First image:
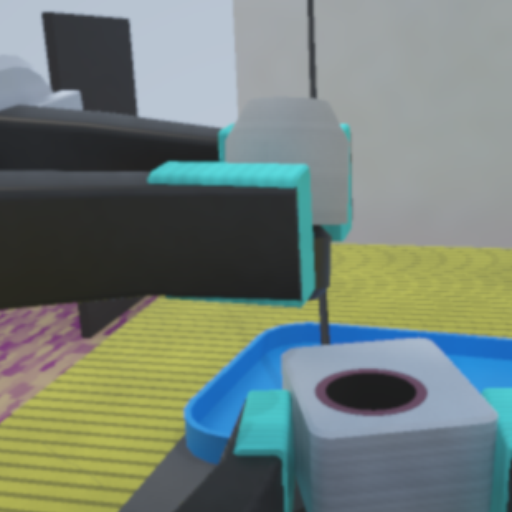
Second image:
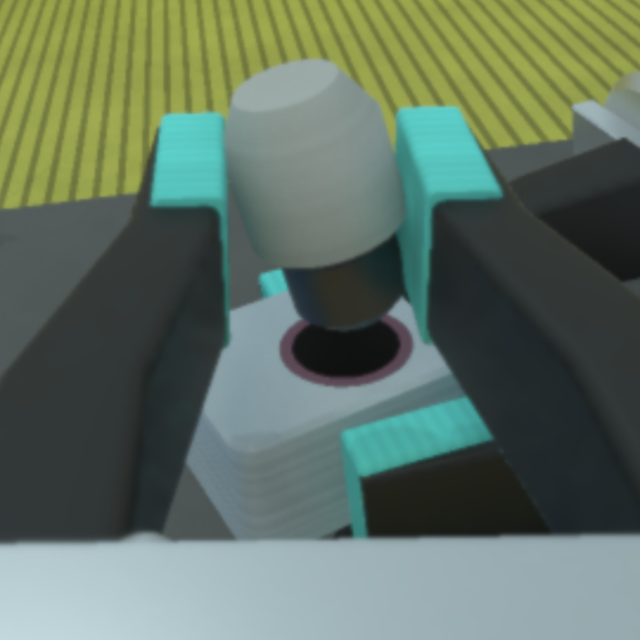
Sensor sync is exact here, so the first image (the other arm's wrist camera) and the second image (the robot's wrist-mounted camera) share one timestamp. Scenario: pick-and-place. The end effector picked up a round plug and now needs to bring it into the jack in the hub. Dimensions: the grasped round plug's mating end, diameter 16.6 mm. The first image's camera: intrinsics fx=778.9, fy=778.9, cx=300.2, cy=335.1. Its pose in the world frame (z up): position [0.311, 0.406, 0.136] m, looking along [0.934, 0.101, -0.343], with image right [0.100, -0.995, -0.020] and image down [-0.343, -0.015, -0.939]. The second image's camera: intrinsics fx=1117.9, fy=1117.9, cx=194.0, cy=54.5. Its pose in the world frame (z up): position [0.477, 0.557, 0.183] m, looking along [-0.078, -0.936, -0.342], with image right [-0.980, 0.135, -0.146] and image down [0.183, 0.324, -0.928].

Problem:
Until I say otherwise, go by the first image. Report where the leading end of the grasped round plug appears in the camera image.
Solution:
(285, 298)
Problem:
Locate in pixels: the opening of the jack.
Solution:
(370, 390)
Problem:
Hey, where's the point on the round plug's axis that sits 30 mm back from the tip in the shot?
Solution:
(287, 131)
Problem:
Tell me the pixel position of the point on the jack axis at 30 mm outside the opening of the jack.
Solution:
(372, 236)
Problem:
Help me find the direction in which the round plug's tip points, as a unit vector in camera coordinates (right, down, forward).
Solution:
[-0.02, 0.98, 0.18]
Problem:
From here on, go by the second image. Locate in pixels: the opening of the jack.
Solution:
(345, 345)
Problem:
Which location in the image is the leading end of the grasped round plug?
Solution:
(355, 304)
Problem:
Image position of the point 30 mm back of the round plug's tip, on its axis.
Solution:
(295, 118)
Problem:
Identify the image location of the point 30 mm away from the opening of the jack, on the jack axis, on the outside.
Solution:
(328, 177)
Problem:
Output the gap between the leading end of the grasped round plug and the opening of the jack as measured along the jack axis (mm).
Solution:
17.9 mm
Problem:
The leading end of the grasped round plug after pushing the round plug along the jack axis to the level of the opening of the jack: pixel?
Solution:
(365, 408)
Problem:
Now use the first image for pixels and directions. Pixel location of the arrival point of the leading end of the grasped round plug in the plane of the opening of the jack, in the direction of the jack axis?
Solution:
(287, 385)
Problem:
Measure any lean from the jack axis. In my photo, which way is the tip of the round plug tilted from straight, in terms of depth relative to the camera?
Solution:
Toward the camera
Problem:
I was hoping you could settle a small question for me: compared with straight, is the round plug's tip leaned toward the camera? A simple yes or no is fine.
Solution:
Yes
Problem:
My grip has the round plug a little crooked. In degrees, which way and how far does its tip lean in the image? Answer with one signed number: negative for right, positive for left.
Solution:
2°
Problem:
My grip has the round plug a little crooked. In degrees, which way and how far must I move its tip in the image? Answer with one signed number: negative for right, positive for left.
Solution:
-2°
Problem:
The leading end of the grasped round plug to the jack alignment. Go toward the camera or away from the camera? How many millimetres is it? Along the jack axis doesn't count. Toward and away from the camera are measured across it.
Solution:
toward, 2.4 mm
